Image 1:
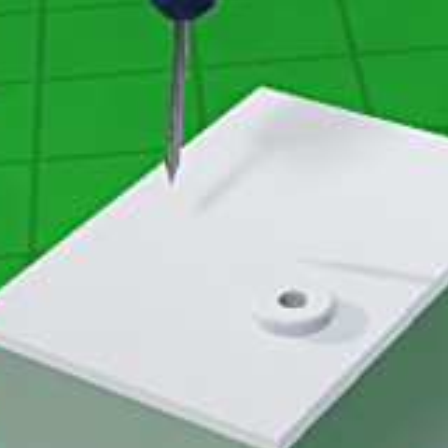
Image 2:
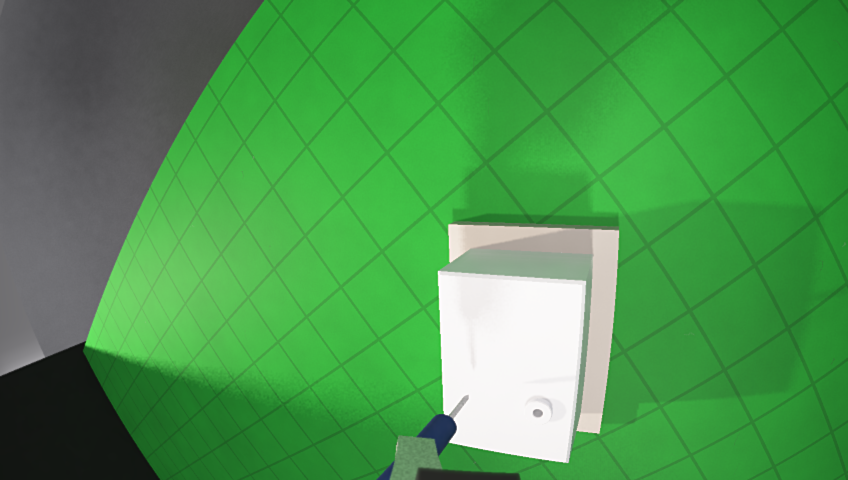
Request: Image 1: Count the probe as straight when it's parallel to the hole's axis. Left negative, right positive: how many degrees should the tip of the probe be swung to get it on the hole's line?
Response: 7°

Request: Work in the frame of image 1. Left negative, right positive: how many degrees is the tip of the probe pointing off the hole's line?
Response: -7°

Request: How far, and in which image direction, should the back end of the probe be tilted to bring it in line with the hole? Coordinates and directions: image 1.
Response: 7° to the left

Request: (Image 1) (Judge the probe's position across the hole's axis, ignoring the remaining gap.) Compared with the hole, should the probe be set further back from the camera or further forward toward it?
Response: Further forward

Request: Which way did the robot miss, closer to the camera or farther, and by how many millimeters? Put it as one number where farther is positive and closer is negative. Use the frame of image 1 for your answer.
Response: +22.6 mm

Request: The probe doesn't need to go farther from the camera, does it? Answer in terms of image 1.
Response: No, it doesn't.

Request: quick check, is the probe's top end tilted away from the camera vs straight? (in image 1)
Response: yes

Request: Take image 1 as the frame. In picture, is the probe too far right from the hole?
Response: No

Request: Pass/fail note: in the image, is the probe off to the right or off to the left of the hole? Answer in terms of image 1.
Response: Off to the left
